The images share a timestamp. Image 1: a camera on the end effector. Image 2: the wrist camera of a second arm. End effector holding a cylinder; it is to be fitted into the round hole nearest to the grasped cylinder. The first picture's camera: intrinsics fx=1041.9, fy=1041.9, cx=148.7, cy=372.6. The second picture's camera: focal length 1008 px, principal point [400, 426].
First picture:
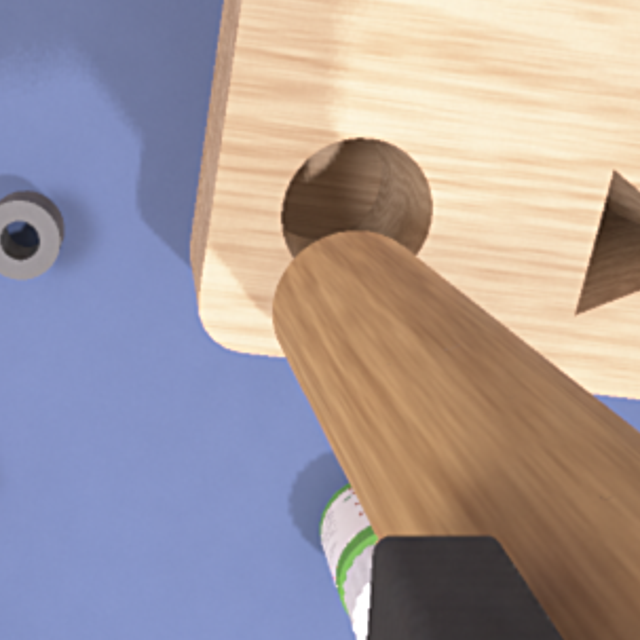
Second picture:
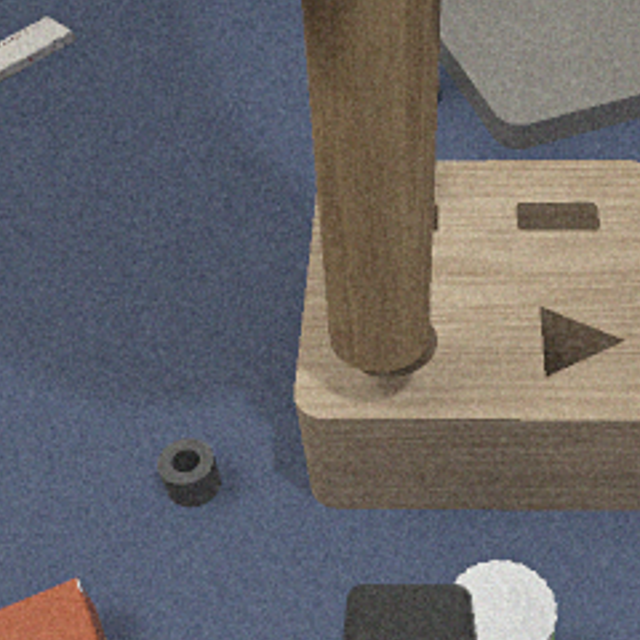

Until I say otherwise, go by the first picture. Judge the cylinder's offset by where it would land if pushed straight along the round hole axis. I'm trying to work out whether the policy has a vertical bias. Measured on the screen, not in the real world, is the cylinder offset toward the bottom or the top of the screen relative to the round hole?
Bottom

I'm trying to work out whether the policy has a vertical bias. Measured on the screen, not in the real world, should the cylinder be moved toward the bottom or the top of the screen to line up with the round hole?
Top

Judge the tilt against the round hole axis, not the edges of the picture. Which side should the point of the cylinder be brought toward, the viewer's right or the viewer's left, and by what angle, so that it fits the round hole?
The viewer's right, 2°

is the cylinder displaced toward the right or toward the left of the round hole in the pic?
toward the left

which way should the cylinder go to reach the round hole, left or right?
right

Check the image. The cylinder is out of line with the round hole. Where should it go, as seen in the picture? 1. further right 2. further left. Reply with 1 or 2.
1
